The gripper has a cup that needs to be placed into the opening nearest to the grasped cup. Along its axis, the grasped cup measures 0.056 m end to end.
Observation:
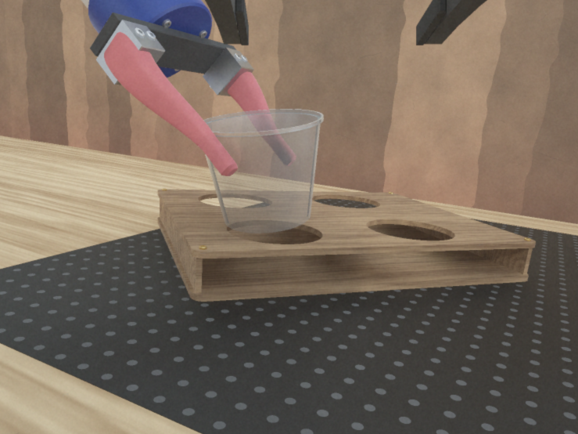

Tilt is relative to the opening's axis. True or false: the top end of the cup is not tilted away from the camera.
True

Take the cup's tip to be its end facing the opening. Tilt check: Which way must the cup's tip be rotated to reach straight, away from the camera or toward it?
The tip must be rotated 8° toward the camera.

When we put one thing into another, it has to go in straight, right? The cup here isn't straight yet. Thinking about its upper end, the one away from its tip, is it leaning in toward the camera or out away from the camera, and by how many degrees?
In toward the camera, 8 degrees.

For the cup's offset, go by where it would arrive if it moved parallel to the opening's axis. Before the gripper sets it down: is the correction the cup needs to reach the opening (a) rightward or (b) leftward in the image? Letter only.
a

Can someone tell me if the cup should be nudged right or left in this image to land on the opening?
It should be nudged right.

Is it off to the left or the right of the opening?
left

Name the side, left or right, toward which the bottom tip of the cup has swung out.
right

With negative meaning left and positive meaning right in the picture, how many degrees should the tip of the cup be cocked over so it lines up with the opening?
-8°
